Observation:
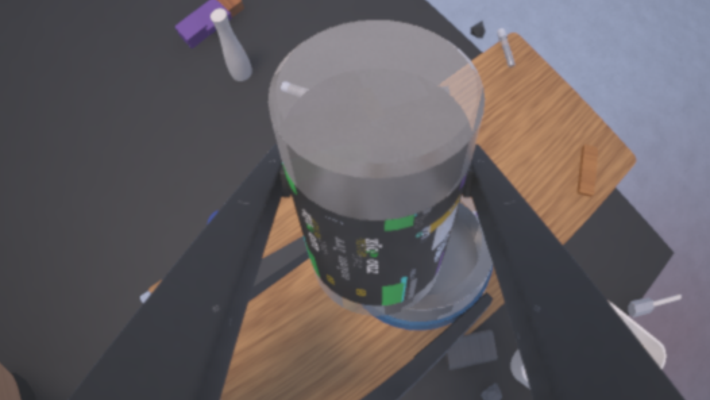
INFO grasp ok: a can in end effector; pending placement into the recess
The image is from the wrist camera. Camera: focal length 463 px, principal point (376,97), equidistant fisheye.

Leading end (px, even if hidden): (376,257)
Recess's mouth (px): (420,237)
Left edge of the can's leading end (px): (318,255)
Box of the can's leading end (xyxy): [318, 207, 434, 312]
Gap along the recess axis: 11.4 mm
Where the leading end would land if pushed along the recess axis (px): (377,268)
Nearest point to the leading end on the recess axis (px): (421,224)
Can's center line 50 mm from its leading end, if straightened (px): (369,185)
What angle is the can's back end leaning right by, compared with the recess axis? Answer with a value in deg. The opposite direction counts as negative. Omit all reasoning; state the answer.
2
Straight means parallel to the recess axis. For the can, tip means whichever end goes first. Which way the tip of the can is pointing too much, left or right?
It points too much to the left.
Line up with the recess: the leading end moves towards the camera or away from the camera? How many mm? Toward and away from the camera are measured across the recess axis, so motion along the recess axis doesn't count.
Away, 14.0 mm
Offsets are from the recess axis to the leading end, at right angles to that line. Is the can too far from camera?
No
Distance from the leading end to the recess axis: 22.2 mm
